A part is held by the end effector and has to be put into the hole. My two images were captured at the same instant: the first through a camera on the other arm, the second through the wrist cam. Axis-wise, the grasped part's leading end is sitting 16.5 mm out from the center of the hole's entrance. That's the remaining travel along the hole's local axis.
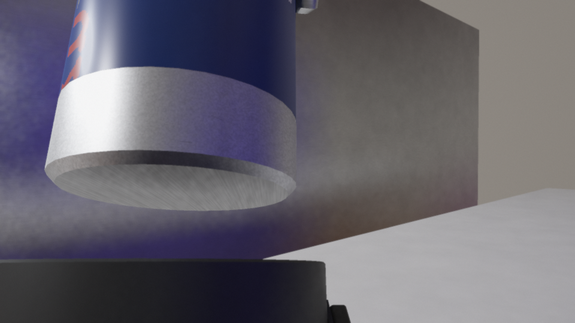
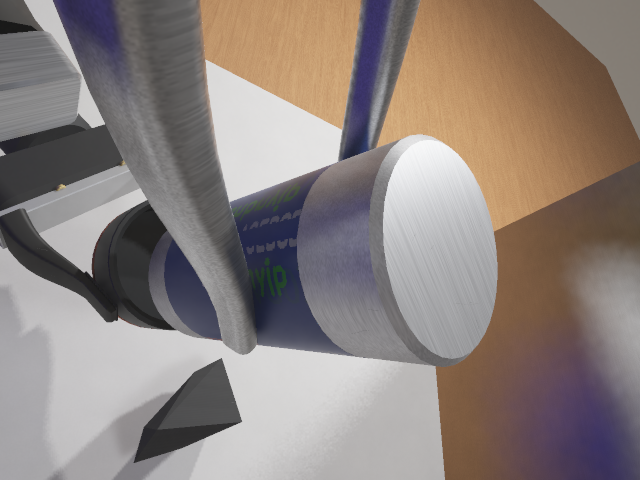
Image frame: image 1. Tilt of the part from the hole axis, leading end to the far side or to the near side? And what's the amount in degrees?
0°
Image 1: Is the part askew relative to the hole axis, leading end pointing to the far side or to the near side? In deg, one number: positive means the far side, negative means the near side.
0
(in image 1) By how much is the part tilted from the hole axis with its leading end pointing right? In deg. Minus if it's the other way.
0
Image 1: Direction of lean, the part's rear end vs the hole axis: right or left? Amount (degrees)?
0°
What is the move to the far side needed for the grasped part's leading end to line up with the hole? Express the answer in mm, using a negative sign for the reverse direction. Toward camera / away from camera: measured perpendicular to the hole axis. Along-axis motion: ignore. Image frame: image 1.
-9.5
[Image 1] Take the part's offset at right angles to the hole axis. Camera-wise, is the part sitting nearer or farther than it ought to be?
farther
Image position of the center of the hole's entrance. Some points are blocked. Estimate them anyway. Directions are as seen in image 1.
(164, 263)
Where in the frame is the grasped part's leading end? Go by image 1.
(180, 193)
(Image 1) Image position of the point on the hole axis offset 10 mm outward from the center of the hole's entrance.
(168, 214)
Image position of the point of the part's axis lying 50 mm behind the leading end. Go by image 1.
(195, 19)
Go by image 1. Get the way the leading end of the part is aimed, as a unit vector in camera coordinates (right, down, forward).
[0.00, 0.96, -0.29]
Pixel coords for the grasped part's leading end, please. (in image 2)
(209, 275)
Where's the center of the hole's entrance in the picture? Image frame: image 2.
(182, 261)
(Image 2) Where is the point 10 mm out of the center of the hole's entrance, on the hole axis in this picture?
(191, 259)
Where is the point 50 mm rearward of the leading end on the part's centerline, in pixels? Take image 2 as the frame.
(274, 267)
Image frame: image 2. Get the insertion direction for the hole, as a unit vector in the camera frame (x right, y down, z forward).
[-0.69, 0.13, 0.72]
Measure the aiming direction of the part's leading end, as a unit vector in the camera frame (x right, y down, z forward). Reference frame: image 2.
[-0.68, 0.12, 0.72]
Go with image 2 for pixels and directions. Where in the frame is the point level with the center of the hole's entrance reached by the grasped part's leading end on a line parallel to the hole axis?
(192, 277)
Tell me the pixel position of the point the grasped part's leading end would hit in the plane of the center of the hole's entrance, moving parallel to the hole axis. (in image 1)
(174, 264)
